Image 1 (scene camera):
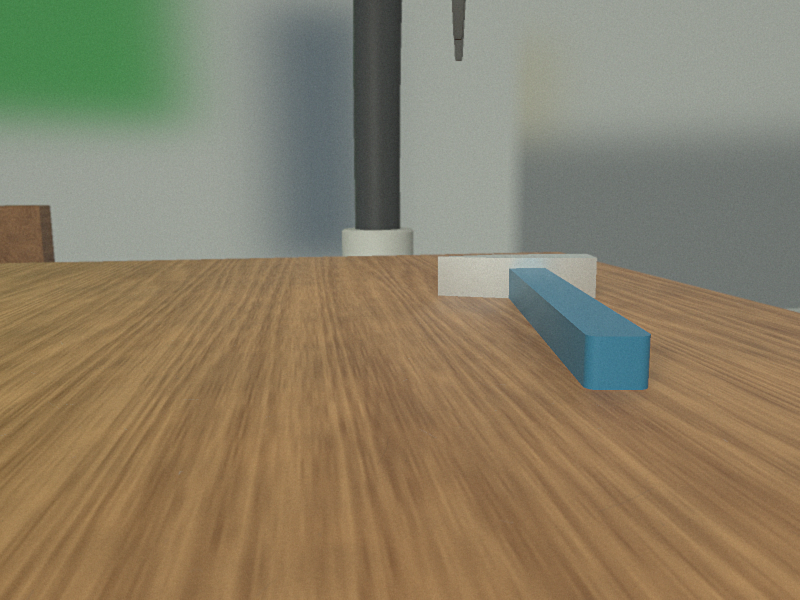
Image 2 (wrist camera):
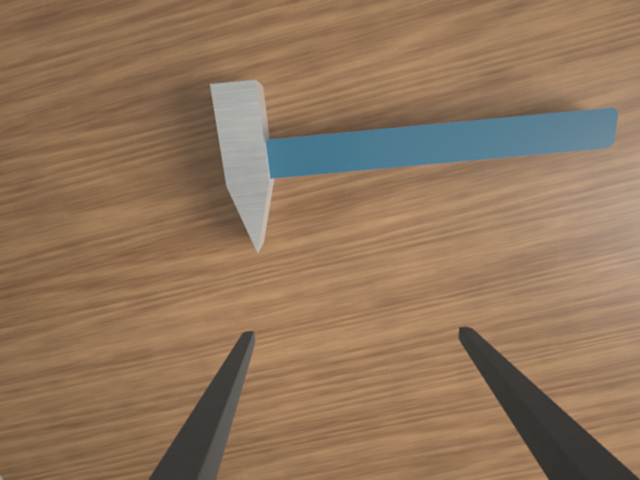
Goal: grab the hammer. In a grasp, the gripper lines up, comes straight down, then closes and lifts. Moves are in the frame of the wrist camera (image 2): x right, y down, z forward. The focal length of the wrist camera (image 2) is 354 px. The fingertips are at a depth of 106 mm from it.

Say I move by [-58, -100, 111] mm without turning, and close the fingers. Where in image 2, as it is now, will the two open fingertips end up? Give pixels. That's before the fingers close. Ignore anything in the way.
[194, 124] and [293, 121]

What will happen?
It's held firmly, and lifts cleanly.
